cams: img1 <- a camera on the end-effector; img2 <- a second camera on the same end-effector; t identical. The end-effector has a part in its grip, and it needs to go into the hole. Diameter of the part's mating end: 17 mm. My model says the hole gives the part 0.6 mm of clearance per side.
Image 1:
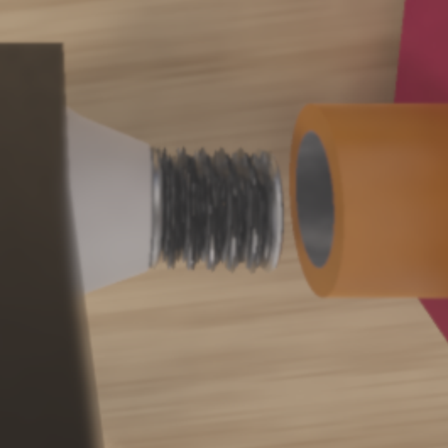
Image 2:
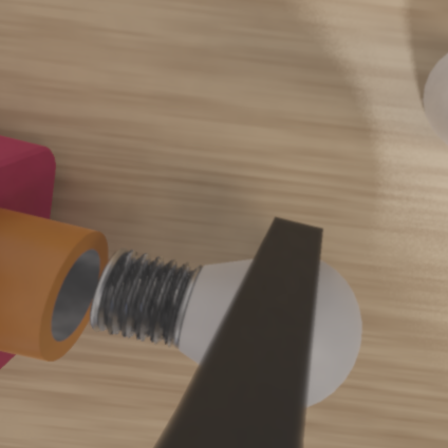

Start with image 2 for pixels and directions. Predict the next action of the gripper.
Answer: Swing the part's rear end 2 degrees towards the camera, pivoting on its leading end. Move the part 2.5 mm down in the image. Then guide it straight in.
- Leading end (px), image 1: (271, 210)
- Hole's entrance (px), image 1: (313, 198)
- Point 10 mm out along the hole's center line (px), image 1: (239, 198)
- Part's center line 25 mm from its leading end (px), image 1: (89, 204)
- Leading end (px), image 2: (108, 287)
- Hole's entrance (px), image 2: (77, 294)
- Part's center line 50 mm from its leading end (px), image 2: (352, 343)
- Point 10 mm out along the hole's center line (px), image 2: (127, 306)
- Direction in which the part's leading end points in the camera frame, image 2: [-0.97, -0.25, -0.09]
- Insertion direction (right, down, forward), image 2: [-0.97, -0.24, -0.04]
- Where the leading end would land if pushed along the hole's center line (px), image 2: (81, 281)
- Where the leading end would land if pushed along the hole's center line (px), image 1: (310, 210)
